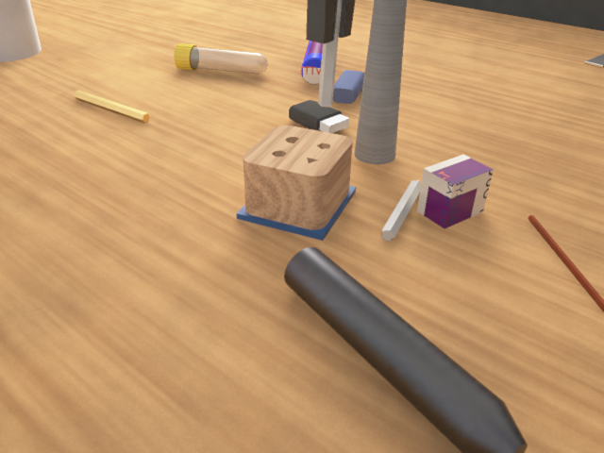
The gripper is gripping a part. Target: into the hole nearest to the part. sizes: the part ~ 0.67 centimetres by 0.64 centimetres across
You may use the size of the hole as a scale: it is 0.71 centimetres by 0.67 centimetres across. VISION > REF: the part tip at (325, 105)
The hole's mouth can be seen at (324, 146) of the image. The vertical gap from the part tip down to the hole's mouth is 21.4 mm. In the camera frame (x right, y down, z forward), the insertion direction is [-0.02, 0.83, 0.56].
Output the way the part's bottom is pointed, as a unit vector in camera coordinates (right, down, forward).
[-0.06, 0.84, 0.54]

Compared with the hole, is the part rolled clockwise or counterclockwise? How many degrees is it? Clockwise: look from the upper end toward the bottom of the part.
Unclear from this view: probably between 27 degrees clockwise and 6 degrees counterclockwise. A closer look or another angle would help.

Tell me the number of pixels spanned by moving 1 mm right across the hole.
2.0

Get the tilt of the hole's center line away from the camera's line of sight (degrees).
64

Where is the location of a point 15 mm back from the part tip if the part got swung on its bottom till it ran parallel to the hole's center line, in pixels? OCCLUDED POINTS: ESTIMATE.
(326, 73)

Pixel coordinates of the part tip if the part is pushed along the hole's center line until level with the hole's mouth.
(323, 146)
